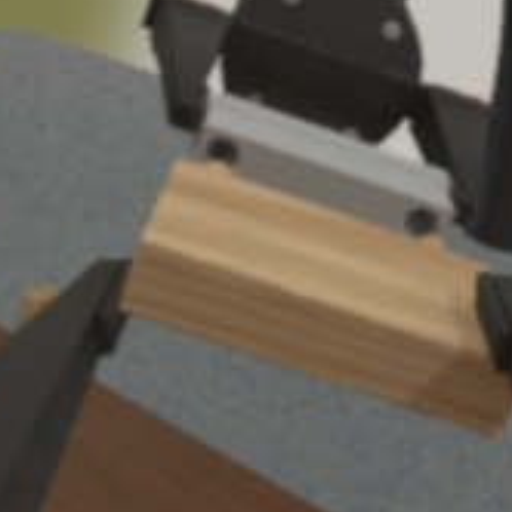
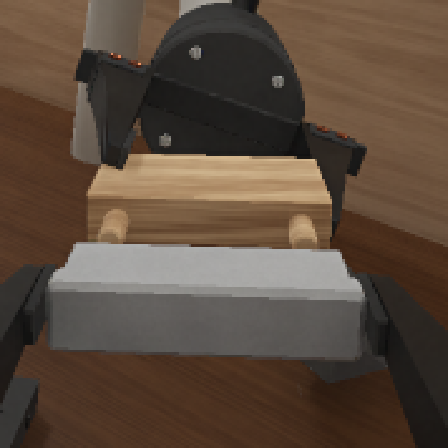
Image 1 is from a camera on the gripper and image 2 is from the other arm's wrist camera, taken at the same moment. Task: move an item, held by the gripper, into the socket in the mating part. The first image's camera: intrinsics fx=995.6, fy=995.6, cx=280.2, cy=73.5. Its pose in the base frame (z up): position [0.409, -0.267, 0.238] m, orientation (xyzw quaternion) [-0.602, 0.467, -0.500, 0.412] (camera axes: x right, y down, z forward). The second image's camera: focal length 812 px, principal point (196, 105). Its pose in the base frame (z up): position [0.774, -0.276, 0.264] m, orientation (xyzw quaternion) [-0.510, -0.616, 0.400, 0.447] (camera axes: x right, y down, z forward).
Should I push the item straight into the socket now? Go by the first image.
Yes. It's lined up and straight, so guide it straight in.

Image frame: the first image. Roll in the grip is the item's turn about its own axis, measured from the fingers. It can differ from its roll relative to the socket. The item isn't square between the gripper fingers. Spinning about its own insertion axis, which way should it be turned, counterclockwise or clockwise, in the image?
counterclockwise

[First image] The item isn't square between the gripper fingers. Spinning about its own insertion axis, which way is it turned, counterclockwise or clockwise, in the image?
clockwise
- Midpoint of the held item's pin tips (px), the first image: (322, 212)
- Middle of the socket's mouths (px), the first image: (321, 191)
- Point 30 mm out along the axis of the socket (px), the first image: (321, 246)
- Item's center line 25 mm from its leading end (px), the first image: (323, 262)
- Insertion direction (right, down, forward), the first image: [0.04, -0.22, 0.97]
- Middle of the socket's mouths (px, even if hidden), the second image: (206, 271)
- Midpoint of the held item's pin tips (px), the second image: (207, 245)
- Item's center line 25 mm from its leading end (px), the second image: (208, 208)
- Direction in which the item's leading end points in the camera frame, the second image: [-0.03, 0.22, -0.98]
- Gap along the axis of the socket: 13.5 mm
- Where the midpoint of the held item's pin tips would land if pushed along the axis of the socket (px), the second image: (206, 269)
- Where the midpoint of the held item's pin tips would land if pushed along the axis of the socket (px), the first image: (322, 189)
